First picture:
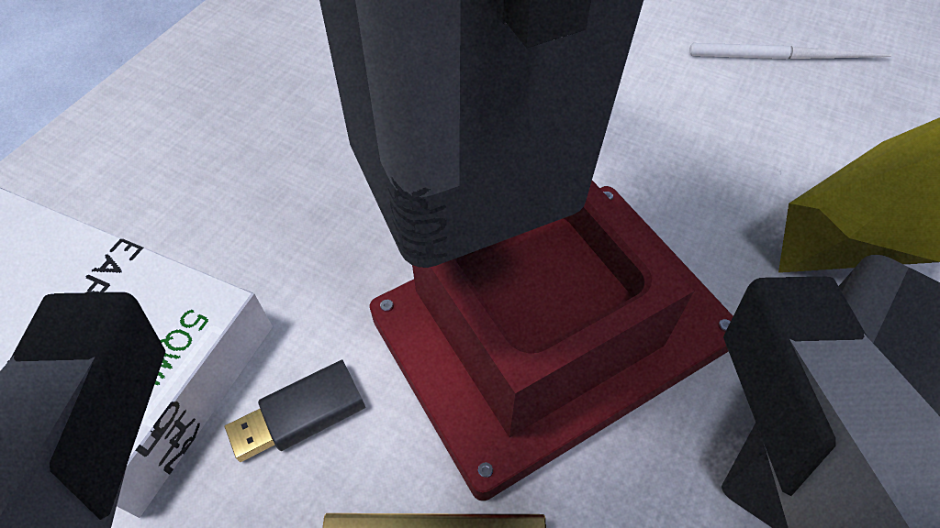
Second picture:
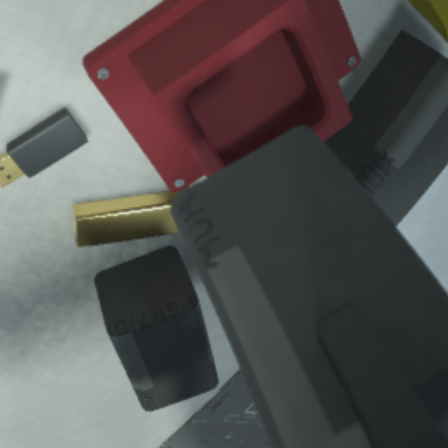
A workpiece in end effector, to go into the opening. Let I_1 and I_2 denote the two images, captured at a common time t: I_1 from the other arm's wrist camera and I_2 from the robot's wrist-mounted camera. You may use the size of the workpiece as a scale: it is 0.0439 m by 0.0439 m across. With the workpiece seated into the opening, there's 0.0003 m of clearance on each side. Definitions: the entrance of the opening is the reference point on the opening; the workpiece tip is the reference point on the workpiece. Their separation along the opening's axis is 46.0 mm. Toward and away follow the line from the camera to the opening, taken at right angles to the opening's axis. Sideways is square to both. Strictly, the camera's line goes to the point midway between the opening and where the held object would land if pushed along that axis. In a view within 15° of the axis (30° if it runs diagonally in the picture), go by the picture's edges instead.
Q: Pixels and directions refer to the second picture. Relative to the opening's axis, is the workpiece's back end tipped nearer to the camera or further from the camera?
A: Further
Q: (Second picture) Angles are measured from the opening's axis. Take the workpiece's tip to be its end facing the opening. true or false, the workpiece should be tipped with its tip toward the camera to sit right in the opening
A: false
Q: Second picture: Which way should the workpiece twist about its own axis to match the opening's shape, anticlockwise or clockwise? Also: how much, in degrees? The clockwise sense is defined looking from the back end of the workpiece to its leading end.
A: 6.3 degrees anticlockwise
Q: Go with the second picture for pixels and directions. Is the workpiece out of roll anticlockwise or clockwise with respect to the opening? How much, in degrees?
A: 6.3 degrees clockwise
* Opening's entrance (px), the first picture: (546, 260)
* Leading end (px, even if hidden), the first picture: (464, 167)
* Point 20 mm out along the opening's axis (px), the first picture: (552, 218)
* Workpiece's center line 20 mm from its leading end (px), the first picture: (465, 104)
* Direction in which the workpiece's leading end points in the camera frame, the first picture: [-0.02, 0.51, 0.86]
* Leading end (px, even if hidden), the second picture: (257, 211)
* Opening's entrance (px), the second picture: (263, 108)
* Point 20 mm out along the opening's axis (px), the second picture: (290, 137)
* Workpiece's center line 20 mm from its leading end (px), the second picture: (287, 261)
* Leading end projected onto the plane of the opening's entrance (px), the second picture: (202, 130)
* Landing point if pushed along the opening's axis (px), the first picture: (466, 275)
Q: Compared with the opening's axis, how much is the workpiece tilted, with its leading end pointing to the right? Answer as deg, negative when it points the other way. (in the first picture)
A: -1.7
